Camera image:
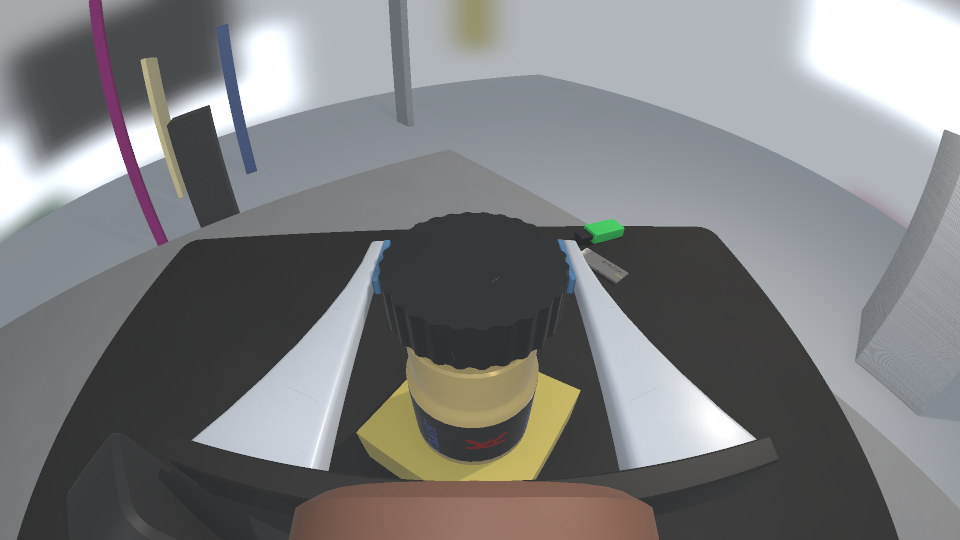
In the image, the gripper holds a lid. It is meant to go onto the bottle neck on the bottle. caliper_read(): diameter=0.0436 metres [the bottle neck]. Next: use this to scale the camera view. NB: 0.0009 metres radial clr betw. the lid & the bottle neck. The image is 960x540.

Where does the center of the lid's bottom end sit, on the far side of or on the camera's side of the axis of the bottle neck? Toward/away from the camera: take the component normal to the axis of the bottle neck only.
Camera's side
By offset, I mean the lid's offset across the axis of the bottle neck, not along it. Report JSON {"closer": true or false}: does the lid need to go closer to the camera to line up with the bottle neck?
{"closer": false}
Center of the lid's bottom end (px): [473, 299]
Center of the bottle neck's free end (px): [472, 320]
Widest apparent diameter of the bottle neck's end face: 132 px
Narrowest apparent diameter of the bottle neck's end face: 95 px
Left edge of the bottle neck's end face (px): [406, 320]
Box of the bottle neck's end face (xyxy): [406, 278, 537, 374]
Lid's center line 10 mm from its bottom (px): [473, 272]
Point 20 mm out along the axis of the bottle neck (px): [471, 271]
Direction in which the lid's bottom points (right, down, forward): [0.02, 0.80, 0.60]
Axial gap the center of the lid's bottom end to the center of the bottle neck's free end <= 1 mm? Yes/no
No
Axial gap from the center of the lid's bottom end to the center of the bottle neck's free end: 1.15 cm
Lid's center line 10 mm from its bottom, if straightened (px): [473, 272]
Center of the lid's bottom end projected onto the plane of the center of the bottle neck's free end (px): [474, 326]
